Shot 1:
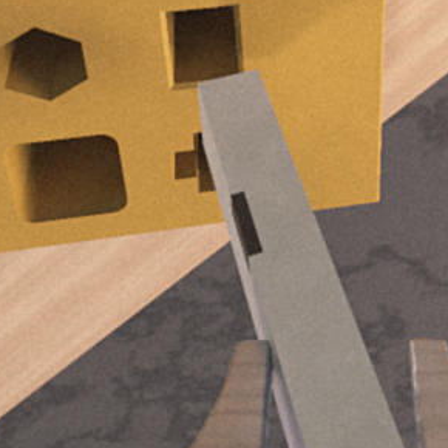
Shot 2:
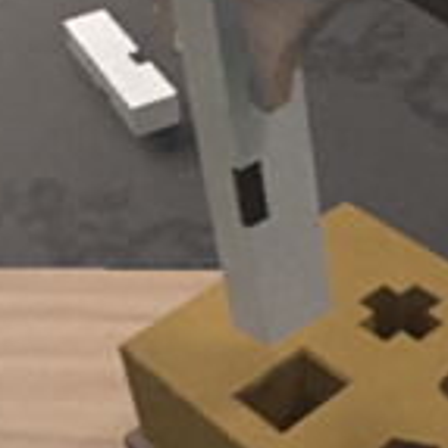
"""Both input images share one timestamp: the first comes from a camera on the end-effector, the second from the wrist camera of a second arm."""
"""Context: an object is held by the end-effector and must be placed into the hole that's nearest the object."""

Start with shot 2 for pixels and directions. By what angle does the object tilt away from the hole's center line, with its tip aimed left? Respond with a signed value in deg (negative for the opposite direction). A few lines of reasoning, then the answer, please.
Tip at [282, 318]
50 mm back along its center line: [240, 51]
If it were straight, that would be at [258, 73]
The difference has a component of 16.8 px left
At about 6.7 px/mm, that's 16.8 / 6.7 = 2.5 mm
Its back end leans asin(2.5 / 50) = 3° that way, so its tip points right
Answer: -3

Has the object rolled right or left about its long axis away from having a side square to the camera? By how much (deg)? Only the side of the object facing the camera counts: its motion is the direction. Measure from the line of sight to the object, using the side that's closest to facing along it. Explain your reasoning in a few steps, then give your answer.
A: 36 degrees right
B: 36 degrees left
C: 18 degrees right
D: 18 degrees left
Across its tip, its midline runs from [251, 336] to [313, 299]
Square to the camera, that would run from [241, 324] to [323, 311]
So it's rolled about 36° right
Answer: A

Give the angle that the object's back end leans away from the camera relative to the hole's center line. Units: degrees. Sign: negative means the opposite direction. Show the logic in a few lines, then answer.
Tip at [282, 318]
50 mm back along its center line: [240, 51]
If it were straight, that would be at [258, 73]
The difference has a component of 28.6 px away from the camera
At about 3.21 px/mm, that's 28.6 / 3.21 = 8.9 mm
Its back end leans asin(8.9 / 50) = 10° that way, so its tip points toward the camera
Answer: 10

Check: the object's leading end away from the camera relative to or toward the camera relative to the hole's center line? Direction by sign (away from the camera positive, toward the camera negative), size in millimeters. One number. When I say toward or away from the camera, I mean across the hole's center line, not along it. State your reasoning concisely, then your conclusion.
Shot 2: tip at [282, 318], hole at [293, 389]
Shot 1: tip at [230, 107], hole at [203, 48]
Let g be the gap along the axis, d the offset away from shot 2's camera, and s the offset to the right in shot 2
s ≈ -0.6 mm
In shot 2 it looks 12.8 mm out along the axis: 0.68 g + 0.73 d = 12.8
In shot 1 it looks 4.0 mm across the axis (right is positive): 0.81 d - 0.59 s = 4.0
Solving: g = 14.0 mm, d = 4.5 mm
Answer: 4.5

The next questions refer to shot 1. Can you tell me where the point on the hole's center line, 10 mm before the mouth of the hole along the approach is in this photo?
[205, 84]

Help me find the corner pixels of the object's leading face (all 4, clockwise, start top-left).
[197, 83], [257, 69], [260, 129], [203, 144]

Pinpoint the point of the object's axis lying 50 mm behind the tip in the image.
[323, 390]

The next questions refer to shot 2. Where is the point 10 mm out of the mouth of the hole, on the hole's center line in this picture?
[289, 351]

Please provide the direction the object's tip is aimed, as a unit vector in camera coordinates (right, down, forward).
[0.09, 0.78, 0.62]

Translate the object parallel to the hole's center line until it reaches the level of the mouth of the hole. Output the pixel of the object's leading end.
[288, 372]

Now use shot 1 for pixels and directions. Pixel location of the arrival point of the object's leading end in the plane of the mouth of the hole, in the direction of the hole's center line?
[225, 55]

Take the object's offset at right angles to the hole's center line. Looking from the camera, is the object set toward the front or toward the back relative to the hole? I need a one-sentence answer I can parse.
It is set toward the back.

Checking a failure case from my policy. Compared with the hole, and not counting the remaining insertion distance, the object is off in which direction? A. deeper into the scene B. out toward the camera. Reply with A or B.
A
